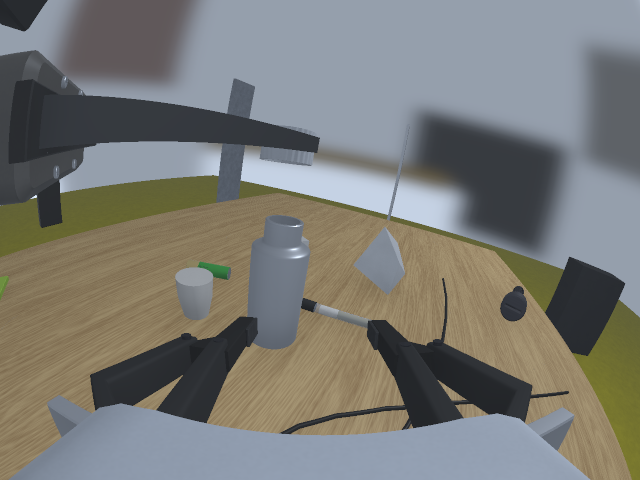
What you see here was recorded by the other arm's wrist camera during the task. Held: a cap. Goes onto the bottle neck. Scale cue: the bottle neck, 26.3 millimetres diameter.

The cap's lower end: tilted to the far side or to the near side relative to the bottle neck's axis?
Near side

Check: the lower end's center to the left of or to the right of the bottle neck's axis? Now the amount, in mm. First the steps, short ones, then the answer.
Lower end at (285, 162), bottle neck at (284, 220)
Gap along the axis ≈ 39.2 mm
Pushed straight on, it lands at (276, 226)
Its miss has a component of 7.3 px left
Scale that way ≈ 1.55 px/mm
Offset = 7.3 / 1.55 = 4.7 mm
Answer: Left, 4.7 mm
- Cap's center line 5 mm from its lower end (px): (287, 153)
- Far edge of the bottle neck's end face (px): (285, 215)
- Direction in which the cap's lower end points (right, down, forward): [-0.15, 0.96, 0.22]
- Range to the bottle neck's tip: 17.6 cm
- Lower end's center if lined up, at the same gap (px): (293, 162)
